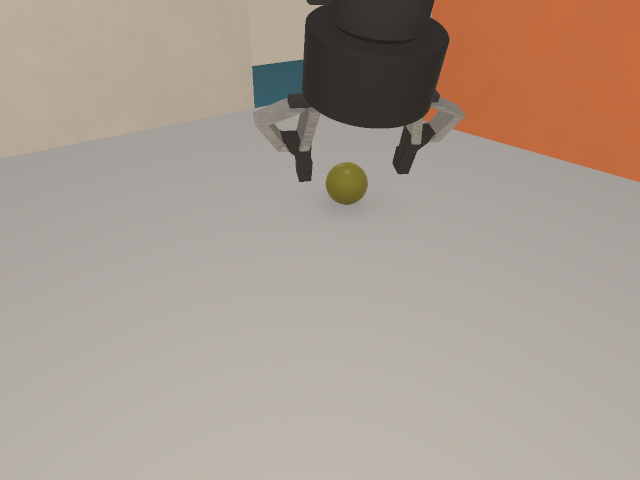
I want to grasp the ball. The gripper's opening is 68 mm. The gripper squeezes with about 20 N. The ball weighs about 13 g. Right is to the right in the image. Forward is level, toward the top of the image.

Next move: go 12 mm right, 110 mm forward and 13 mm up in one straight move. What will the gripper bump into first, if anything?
Nothing
